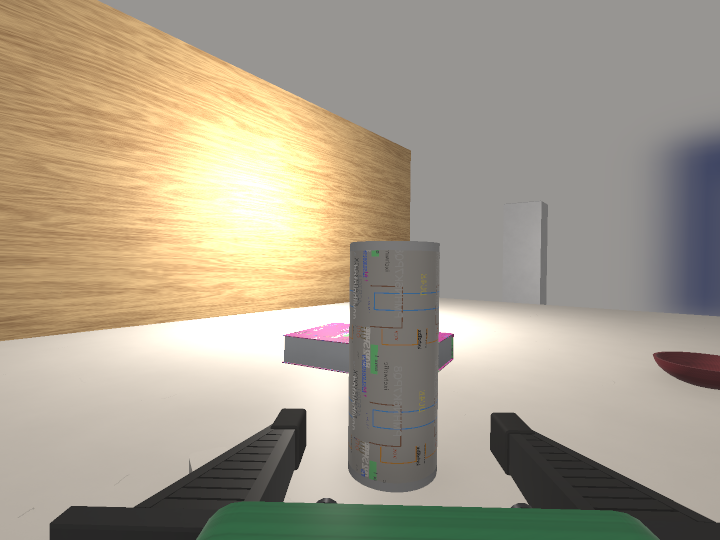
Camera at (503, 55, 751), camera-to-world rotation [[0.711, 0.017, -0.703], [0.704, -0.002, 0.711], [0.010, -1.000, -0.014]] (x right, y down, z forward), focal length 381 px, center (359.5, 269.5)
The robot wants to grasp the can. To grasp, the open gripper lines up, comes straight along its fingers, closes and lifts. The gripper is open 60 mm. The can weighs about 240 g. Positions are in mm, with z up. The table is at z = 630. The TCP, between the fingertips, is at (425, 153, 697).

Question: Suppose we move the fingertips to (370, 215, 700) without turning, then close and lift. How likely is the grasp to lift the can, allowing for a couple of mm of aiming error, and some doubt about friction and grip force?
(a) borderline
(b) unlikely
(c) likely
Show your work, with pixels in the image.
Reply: Open fingertips: (336, 358) and (446, 360)
Their height above the table: 70 mm
Way in: clear.
The fingers overlap it by 6 mm from their tips.
They only catch its edge, so the first finger pushes it aside.
Answer: b

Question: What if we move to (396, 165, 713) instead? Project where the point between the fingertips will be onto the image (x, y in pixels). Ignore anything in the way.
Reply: (361, 359)

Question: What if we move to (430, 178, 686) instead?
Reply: (451, 442)
